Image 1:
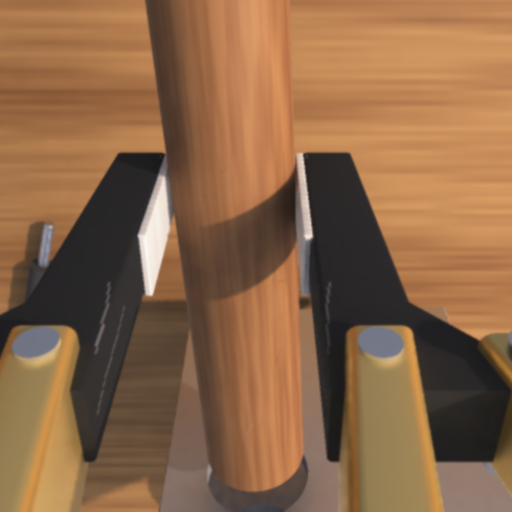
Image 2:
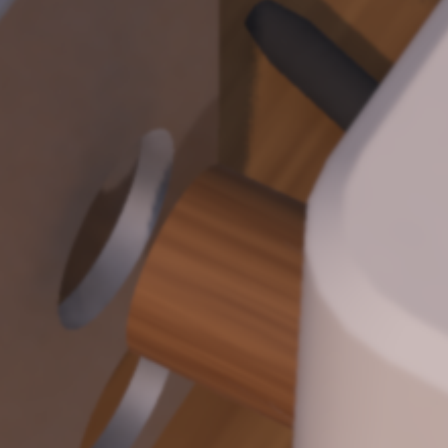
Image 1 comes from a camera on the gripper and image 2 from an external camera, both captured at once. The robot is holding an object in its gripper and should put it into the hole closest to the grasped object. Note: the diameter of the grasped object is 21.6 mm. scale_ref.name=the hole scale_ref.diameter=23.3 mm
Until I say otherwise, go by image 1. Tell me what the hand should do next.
It's lined up and straight, so slide it straight in.

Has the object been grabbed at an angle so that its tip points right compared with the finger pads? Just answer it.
Yes
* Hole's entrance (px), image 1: x=257, y=471
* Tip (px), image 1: x=255, y=448
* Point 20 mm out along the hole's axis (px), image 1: x=254, y=409
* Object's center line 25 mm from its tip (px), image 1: x=248, y=365
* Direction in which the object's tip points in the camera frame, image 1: [0.05, 0.88, 0.47]
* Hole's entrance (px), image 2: x=116, y=230
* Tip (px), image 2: x=177, y=259
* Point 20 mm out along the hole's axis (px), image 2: x=282, y=313
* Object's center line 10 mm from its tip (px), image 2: x=261, y=299
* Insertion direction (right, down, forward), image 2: [-0.85, -0.46, 0.27]
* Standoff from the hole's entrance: 7.3 mm
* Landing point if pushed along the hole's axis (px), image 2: x=118, y=229
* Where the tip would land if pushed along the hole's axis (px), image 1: x=256, y=470

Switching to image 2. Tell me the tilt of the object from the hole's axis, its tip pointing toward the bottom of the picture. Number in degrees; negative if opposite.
+1.2
